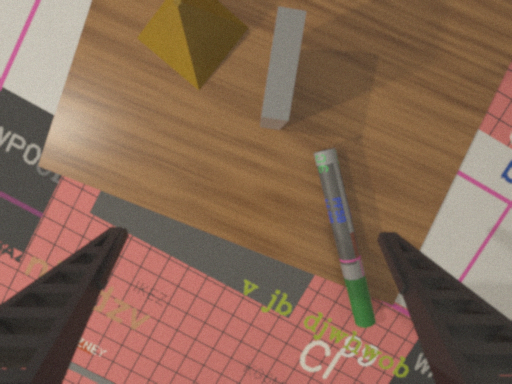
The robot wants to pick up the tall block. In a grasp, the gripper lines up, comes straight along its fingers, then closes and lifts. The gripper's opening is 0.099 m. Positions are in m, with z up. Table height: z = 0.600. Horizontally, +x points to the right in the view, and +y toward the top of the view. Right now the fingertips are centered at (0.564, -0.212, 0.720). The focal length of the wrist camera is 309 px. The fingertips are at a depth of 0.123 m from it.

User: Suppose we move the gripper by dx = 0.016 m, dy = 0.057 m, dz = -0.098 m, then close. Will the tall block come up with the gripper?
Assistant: Yes.
